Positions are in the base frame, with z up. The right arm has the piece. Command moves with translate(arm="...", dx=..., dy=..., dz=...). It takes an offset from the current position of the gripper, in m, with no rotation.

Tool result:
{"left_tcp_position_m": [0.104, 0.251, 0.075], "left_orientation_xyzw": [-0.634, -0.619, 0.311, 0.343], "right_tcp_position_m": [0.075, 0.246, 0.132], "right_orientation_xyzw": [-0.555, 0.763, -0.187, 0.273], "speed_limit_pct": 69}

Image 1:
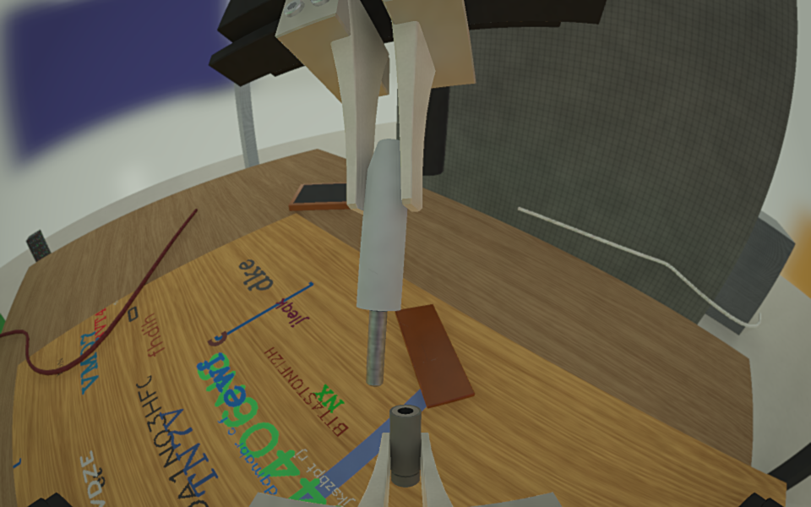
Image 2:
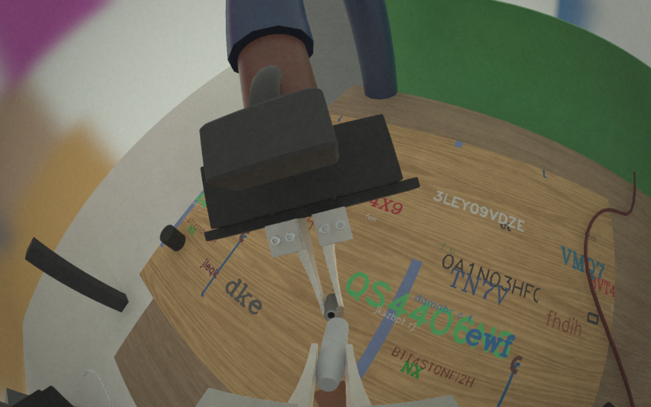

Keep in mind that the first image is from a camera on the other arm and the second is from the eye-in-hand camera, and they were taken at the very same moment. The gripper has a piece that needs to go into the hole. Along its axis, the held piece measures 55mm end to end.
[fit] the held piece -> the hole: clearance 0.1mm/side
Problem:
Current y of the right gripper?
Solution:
0.246
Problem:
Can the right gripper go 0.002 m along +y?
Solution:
translate(arm="right", dx=0.000, dy=0.002, dz=0.000)
